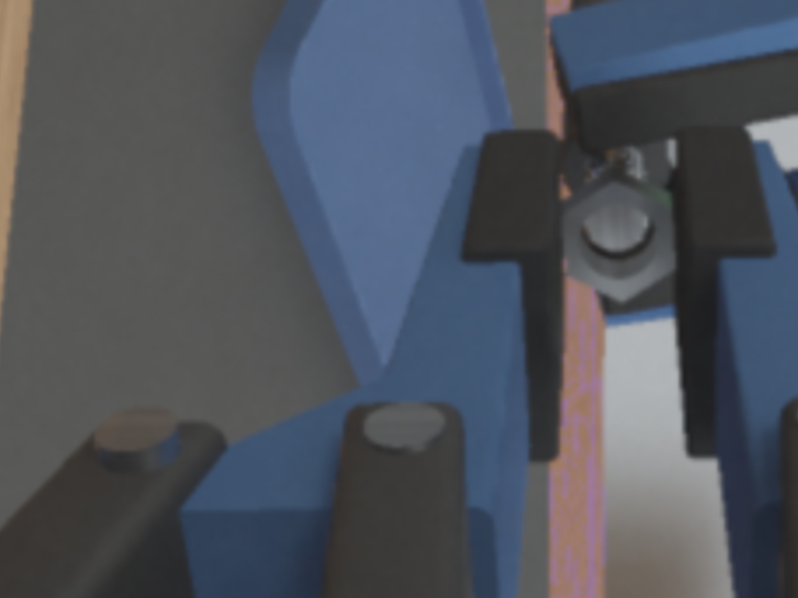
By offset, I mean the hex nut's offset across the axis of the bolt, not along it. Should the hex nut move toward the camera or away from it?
away

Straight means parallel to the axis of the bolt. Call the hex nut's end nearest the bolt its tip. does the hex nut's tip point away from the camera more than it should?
yes

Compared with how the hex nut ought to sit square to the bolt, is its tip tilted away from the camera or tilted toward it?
Away from the camera
